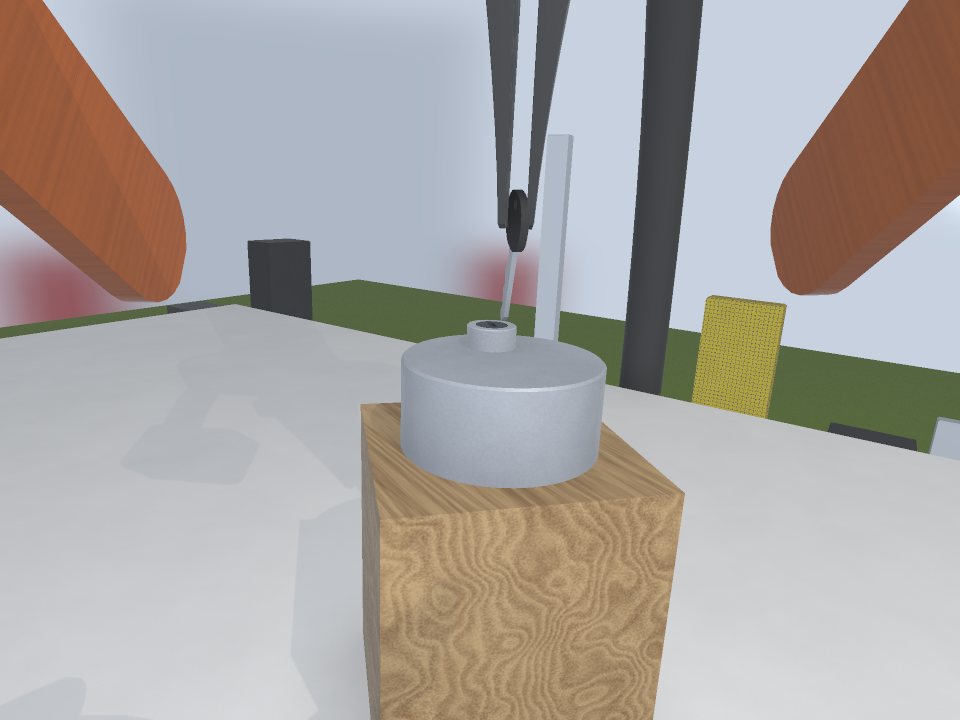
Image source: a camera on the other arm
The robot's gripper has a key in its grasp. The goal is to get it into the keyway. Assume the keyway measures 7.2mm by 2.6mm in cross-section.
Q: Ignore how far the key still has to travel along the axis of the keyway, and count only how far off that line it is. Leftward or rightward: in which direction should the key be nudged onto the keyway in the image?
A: Leftward

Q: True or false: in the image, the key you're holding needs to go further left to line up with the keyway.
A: True

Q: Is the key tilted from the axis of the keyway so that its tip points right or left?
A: left

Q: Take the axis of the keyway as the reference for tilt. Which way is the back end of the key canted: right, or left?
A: It's canted right.

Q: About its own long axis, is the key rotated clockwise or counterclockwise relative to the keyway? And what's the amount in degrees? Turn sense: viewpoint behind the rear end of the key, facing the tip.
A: Unclear from this view: somewhere between 19.0° clockwise and 9.0° counterclockwise. A closer look or another angle would help.

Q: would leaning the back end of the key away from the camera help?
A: yes

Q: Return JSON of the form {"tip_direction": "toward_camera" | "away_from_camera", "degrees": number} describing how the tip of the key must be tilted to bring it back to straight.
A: {"tip_direction": "toward_camera", "degrees": 21.5}

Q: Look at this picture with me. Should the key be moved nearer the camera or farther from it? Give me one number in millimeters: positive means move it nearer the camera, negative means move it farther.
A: +4 mm

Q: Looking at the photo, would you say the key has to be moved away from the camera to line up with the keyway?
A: No

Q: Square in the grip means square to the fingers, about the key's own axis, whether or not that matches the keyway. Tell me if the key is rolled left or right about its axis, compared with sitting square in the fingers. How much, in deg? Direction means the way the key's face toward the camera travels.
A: Hard to tell from this view: somewhere between 4.0° left and 25.0° right. A closer look or another angle would help.

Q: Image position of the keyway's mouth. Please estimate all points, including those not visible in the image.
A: (491, 324)

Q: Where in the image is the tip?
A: (503, 318)

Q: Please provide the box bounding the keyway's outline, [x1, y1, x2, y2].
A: [486, 322, 497, 326]

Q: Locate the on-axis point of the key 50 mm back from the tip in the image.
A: (520, 197)

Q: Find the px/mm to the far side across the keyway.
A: 0.6

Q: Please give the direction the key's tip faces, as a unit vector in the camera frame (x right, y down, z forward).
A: [-0.10, 0.80, 0.60]

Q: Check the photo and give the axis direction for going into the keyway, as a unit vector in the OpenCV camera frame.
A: [-0.04, 0.96, 0.26]

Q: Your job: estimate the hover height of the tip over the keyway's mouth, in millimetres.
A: 2 mm

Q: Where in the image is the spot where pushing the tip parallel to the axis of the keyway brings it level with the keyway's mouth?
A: (503, 323)

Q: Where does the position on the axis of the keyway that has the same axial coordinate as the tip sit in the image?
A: (492, 320)
